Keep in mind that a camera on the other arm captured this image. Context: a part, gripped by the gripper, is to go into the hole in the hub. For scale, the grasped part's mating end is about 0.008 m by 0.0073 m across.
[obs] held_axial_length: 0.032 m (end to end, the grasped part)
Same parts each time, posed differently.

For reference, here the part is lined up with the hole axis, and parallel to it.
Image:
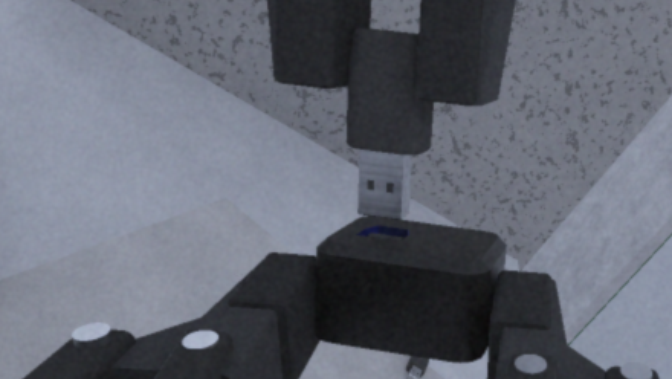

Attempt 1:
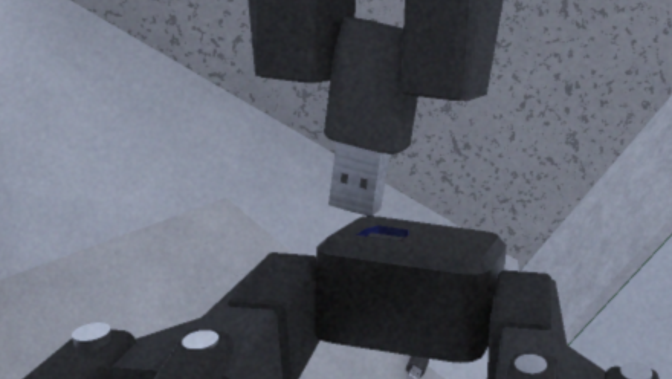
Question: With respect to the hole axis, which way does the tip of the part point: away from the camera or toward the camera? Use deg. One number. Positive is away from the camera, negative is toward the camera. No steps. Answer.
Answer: 4.1
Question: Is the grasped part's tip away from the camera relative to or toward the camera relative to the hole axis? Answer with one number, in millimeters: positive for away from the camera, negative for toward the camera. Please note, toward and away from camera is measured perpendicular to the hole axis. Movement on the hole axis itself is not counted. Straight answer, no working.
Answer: -0.4
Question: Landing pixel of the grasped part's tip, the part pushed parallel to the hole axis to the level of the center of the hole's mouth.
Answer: [357, 232]
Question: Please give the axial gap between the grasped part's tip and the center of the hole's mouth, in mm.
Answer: 4.9 mm

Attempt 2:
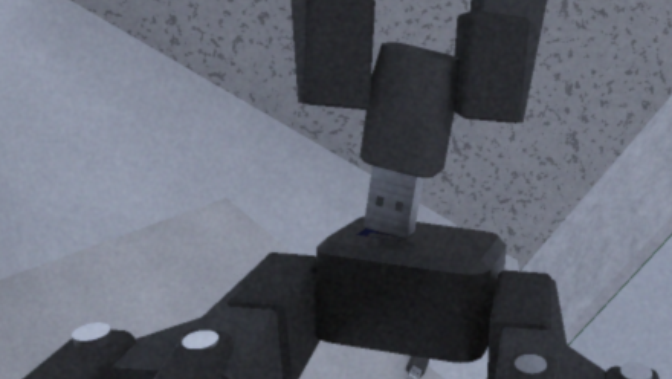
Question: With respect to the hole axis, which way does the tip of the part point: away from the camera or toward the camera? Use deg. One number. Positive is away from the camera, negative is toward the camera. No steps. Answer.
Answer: 4.7
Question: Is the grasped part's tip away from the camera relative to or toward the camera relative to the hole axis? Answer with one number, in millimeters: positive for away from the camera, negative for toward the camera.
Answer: -1.8
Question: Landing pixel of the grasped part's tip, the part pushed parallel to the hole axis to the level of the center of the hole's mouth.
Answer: [391, 235]
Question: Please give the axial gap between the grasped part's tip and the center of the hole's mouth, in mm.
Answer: 1.5 mm
